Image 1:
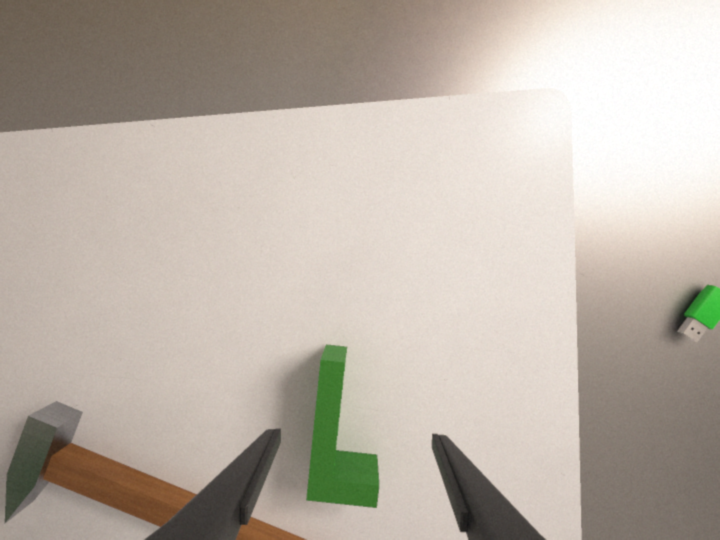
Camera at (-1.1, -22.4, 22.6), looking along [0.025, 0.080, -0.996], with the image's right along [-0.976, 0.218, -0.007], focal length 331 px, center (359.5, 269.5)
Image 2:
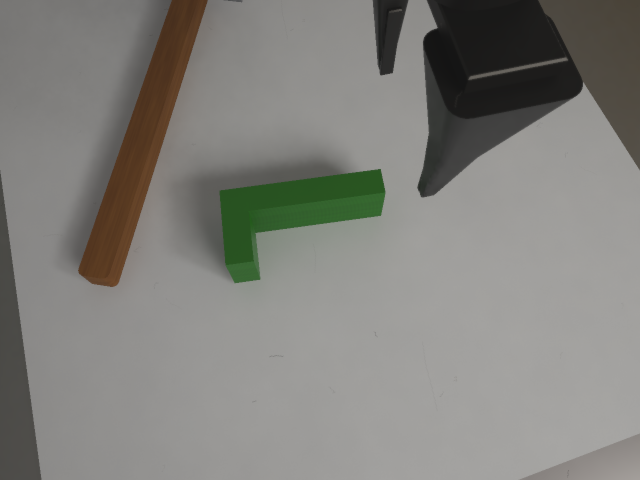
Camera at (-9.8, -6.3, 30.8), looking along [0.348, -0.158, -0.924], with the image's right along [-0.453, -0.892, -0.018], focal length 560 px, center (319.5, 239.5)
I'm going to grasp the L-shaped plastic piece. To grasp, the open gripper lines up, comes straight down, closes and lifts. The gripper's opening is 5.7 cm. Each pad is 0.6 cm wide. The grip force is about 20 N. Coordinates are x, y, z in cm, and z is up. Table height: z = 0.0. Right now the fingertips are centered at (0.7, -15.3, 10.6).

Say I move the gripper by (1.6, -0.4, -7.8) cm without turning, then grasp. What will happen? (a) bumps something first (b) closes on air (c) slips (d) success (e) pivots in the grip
d

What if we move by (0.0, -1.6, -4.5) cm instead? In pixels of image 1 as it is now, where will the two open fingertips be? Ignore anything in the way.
(295, 355) and (406, 358)

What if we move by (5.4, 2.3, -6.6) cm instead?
(229, 424) and (326, 427)
